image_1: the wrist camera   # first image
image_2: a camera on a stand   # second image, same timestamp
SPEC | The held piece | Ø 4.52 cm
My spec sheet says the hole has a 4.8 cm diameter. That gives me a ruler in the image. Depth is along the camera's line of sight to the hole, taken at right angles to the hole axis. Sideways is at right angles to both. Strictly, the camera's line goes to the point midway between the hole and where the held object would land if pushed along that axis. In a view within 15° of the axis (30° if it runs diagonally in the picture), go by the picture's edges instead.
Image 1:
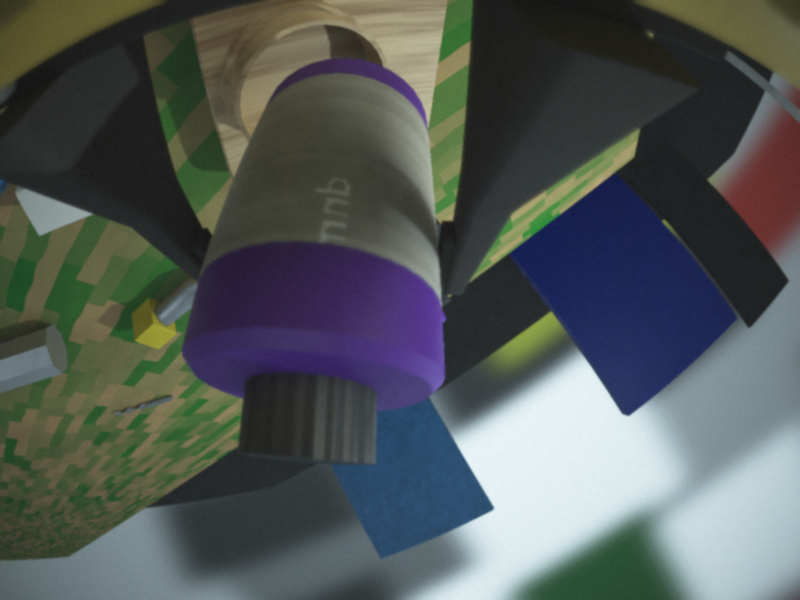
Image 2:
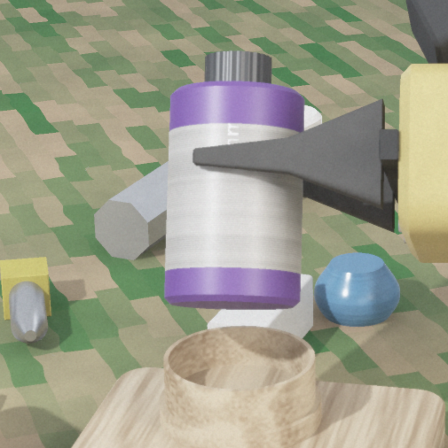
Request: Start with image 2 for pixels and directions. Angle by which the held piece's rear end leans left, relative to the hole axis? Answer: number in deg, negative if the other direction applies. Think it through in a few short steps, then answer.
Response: Leading end at (232, 305)
50 mm back along its center line: (236, 157)
If it were straight, that would be at (228, 163)
The difference has a component of 7.9 px right
At about 3.05 px/mm, that's 7.9 / 3.05 = 2.6 mm
Its rear end leans asin(2.6 / 50) = 3° that way, so its leading end points left
Answer: -3
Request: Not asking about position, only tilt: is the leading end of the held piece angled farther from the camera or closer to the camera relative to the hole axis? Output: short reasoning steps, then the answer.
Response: If it were straight, the held piece would be seen about 66° from end-on
It's seen about 94° from end-on
Its rear end leans 94 - 66 = 28° farther from the camera, so its leading end points closer to the camera
Answer: closer
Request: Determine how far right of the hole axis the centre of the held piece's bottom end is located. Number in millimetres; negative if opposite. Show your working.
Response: Leading end at (232, 305), hole at (239, 357)
Gap along the axis ≈ 19.8 mm
Pushed straight in, it lands at (233, 359)
Its miss has a component of 5.8 px left
Scale that way ≈ 2.97 px/mm
Offset = 5.8 / 2.97 = 2.0 mm
Answer: -2.0
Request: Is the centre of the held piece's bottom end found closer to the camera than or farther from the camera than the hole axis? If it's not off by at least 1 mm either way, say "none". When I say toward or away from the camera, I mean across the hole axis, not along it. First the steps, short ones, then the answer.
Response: Image 2: leading end at (232, 305), hole at (239, 357)
Image 1: leading end at (345, 126), hole at (316, 96)
Let g be the gap along the axis, d the offset away from image 2's camera, and s the offset to the right in image 2
s ≈ -1.9 mm
In image 2 it looks 17.1 mm out along the axis: 0.9 g + 0.43 d = 17.1
In image 1 it looks 1.1 mm across the axis (right is positive): -0.96 d + 0.26 s = 1.1
Solving: g = 19.8 mm, d = -1.7 mm
Answer: closer
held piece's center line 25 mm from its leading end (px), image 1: (334, 188)
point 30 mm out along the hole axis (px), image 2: (237, 275)
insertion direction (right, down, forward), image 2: [0.01, 0.93, 0.37]
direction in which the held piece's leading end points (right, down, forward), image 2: [-0.02, 0.99, -0.11]
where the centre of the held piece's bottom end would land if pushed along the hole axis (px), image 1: (322, 98)
